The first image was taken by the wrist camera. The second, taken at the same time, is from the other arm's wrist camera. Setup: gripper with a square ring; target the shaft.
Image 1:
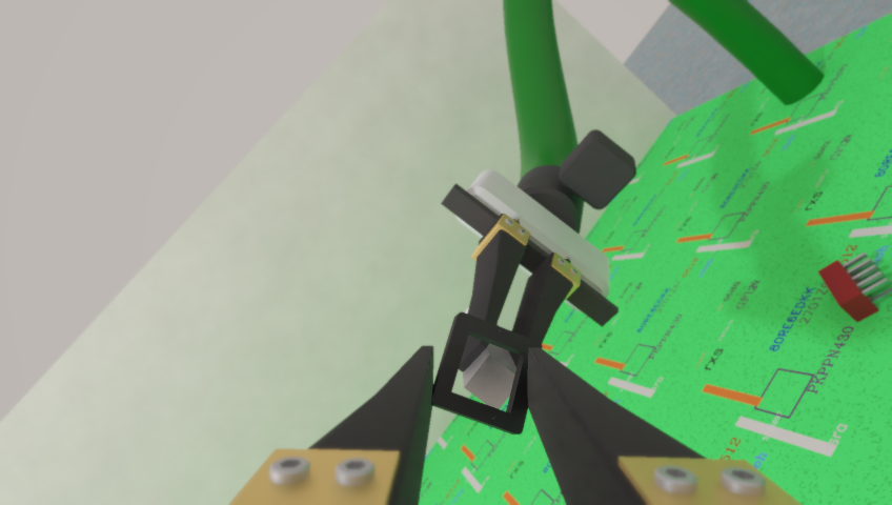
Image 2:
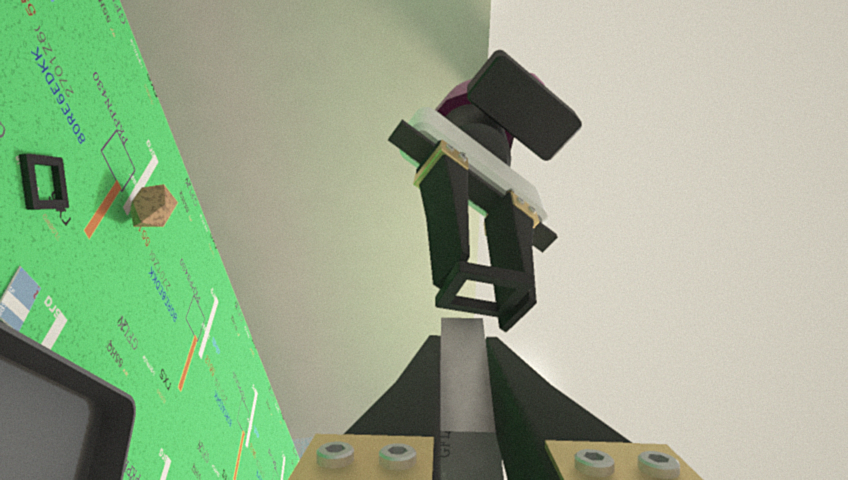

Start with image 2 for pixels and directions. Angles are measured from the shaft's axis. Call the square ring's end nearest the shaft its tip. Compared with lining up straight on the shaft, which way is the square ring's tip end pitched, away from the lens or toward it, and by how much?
Away from the lens, 28°
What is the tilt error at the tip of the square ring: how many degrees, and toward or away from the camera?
28° away from the camera
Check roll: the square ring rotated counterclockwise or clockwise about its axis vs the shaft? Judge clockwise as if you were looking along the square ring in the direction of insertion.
counterclockwise
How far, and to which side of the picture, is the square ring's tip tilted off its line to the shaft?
3° to the left
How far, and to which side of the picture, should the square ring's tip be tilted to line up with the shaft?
3° to the right
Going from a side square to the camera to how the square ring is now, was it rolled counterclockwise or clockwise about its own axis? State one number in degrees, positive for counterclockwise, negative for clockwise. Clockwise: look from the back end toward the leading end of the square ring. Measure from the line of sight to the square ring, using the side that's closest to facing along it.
22
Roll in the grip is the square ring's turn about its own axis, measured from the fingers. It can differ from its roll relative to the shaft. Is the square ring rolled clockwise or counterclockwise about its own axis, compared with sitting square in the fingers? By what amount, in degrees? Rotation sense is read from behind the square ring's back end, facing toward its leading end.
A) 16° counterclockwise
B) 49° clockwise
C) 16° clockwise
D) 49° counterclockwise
C
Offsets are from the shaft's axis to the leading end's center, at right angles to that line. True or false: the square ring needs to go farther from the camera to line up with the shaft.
True
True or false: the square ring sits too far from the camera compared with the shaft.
False
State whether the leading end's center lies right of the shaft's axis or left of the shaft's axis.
right
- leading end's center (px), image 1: (484, 373)
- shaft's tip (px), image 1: (493, 383)
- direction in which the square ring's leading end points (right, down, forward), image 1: [-0.28, 0.33, 0.90]
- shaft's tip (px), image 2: (461, 334)
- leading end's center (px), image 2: (482, 296)
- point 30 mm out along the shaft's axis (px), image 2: (459, 286)
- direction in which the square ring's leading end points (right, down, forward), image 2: [-0.03, 0.82, -0.57]
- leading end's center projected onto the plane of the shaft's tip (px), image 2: (485, 325)
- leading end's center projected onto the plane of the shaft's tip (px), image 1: (481, 359)
